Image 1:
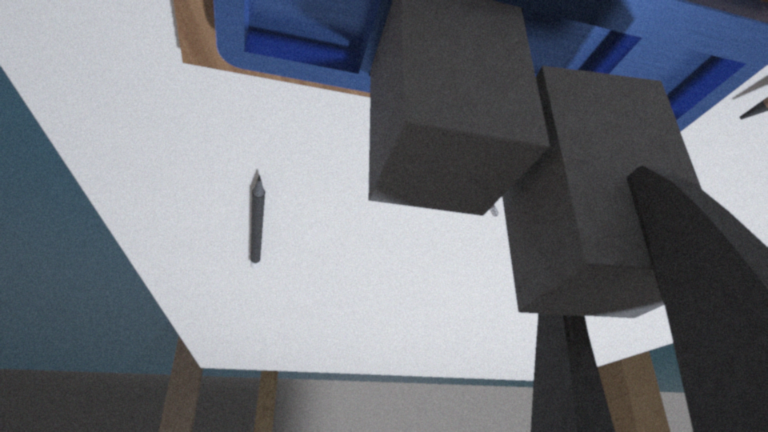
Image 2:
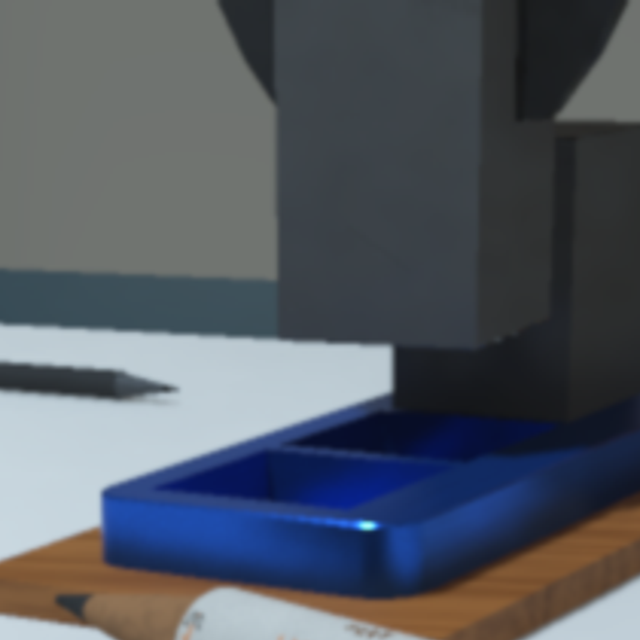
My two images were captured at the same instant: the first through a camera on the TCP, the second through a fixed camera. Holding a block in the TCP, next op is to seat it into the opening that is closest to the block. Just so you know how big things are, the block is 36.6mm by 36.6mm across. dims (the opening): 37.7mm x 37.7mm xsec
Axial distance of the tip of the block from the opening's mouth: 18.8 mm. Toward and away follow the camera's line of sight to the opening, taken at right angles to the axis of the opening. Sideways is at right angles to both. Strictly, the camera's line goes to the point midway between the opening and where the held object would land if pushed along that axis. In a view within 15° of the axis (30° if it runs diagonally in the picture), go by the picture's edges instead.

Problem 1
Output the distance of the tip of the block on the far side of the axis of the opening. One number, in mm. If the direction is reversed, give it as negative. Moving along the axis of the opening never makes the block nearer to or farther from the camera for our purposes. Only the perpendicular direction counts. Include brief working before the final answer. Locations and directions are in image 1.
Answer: Image 1: leading end at [570, 114], opening at [554, 69]
Image 2: leading end at [415, 330], opening at [420, 435]
Let g be the gap along the axis, d the offset away from image 1's camera, and s the offset to the right in image 1
s ≈ 1.4 mm
In image 1 it looks 14.8 mm out along the axis: 0.74 g + 0.68 d = 14.8
In image 2 it looks -1.0 mm across the axis (right is positive): -0.97 d + 0.24 s = -1.0
Solving: g = 18.7 mm, d = 1.4 mm
=> +1.4
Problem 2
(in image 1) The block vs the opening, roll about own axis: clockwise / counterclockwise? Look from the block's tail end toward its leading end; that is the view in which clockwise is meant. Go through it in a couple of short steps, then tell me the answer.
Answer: Across its leading end, its midline runs from [515, 108] to [622, 120]
Matched to the opening, that would run from [518, 104] to [619, 124]
So it's rolled about 6° counterclockwise
=> counterclockwise
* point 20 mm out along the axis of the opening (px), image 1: [565, 116]
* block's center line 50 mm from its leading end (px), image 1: [605, 259]
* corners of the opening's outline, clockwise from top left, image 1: [534, 11], [642, 37], [570, 115], [479, 97]
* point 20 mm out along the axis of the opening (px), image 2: [421, 322]
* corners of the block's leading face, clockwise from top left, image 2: [278, 341], [361, 312], [549, 319], [475, 350]
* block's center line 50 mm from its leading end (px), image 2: [418, 30]
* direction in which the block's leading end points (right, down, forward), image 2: [0.04, 0.93, 0.37]
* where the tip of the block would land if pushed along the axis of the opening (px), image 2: [415, 436]
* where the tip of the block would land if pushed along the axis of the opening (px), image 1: [559, 71]
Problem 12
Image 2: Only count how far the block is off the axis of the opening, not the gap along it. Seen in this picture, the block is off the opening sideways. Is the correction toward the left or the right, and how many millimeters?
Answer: Toward the right, 1.0 mm
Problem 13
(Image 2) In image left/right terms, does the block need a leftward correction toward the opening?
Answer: No
